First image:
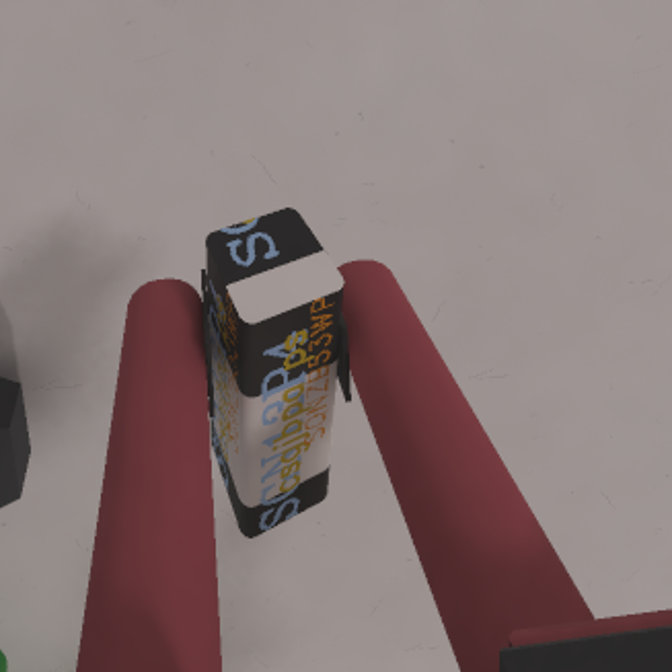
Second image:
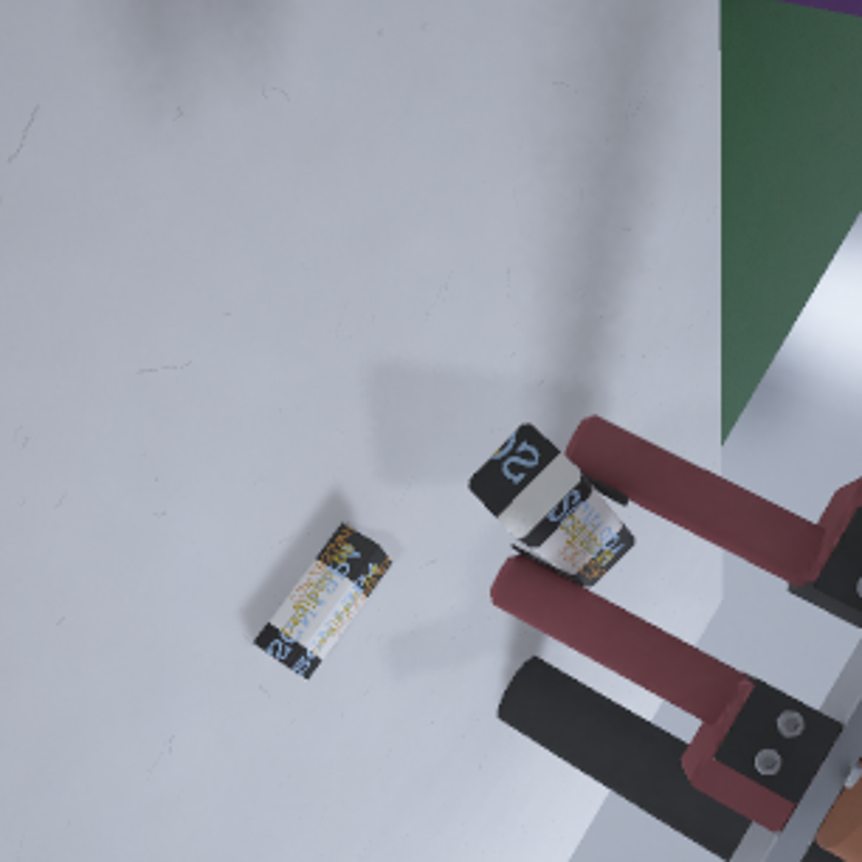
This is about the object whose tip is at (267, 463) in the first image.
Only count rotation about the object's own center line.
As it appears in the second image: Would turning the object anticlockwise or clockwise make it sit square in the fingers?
Anticlockwise

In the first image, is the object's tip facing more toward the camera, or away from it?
Away

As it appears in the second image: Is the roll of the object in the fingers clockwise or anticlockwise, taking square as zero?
Clockwise

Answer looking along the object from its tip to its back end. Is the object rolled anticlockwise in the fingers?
No
